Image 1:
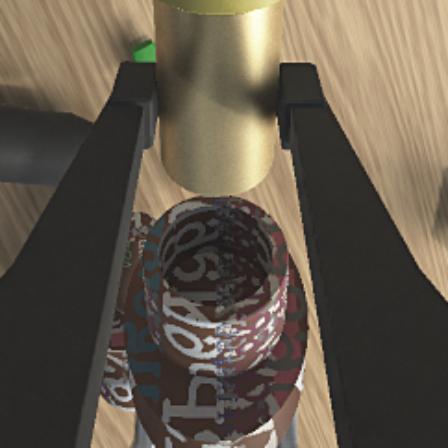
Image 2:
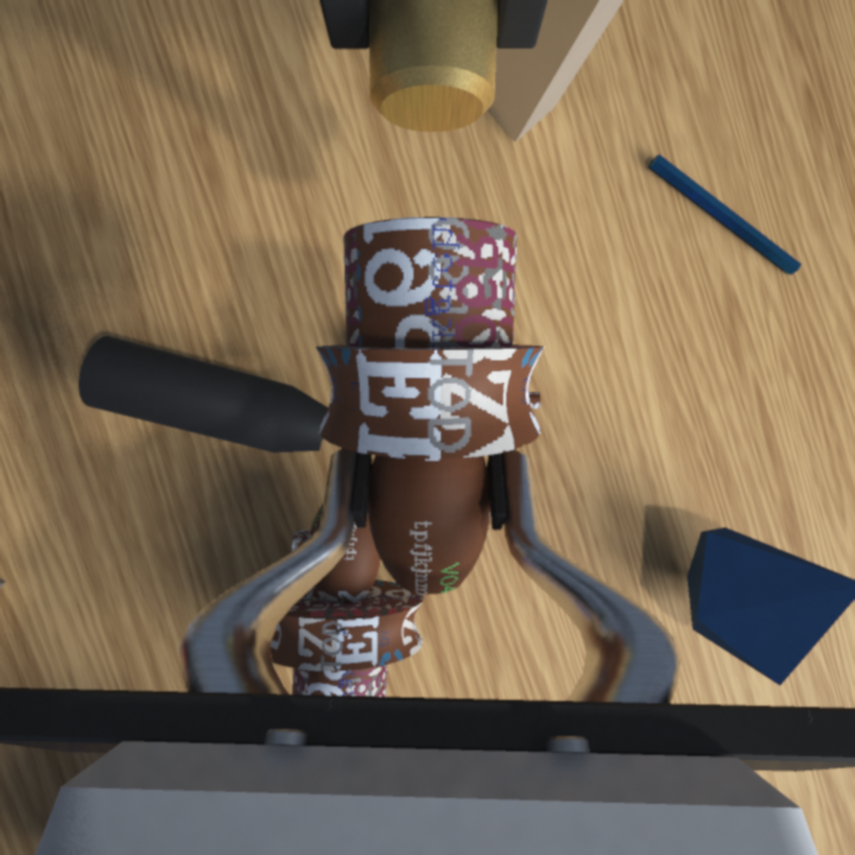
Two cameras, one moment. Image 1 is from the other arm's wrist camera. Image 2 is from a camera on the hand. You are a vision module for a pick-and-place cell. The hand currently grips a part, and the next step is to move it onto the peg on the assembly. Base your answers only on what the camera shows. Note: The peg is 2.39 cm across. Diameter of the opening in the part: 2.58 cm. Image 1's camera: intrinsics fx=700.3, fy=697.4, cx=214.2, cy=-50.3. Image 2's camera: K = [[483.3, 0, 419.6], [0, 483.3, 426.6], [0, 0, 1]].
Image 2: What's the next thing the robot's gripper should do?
Move the part 5.4 mm away from the viewer. Then guide it straight on.
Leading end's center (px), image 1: [215, 252]
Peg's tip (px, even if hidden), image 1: [217, 157]
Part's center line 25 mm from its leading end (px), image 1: [216, 318]
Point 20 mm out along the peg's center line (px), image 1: [216, 220]
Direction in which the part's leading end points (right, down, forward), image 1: [0.00, -0.86, -0.51]
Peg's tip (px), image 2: [431, 110]
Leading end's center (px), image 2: [429, 237]
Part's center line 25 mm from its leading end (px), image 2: [429, 368]
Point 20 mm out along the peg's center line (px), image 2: [430, 220]
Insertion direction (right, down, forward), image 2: [0.01, -0.98, -0.19]
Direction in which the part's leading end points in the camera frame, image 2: [0.00, -0.98, -0.19]
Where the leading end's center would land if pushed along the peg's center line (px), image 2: [431, 97]
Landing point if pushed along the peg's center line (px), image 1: [216, 177]
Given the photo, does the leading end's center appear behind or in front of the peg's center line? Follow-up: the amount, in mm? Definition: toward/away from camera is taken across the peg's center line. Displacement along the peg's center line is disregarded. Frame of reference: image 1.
5.4 mm in front
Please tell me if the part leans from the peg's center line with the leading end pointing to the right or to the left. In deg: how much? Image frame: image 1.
1° left
